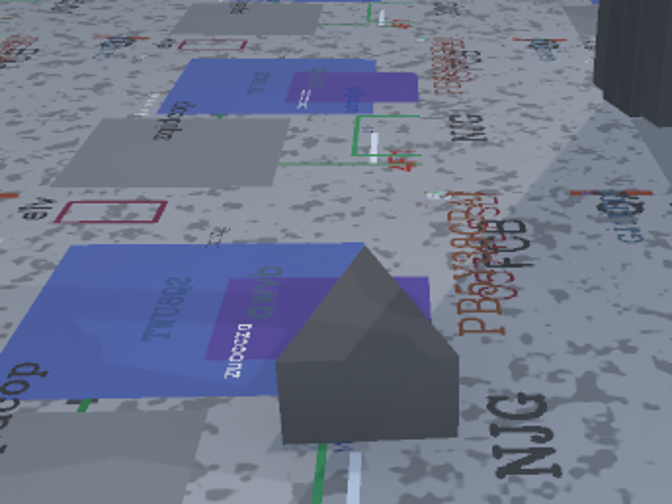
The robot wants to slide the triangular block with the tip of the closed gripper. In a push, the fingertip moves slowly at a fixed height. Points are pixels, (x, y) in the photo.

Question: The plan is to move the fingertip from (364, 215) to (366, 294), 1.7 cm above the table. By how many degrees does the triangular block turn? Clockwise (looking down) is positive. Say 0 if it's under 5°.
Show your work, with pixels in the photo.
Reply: In the photo, it goes mostly down.
The center of mass is at (368, 355). Projected to the push's height, it's at (367, 337).
The push's line passes through the center of mass.
Pushing down, through the center of mass, slides it with almost no turn.
Answer: 0
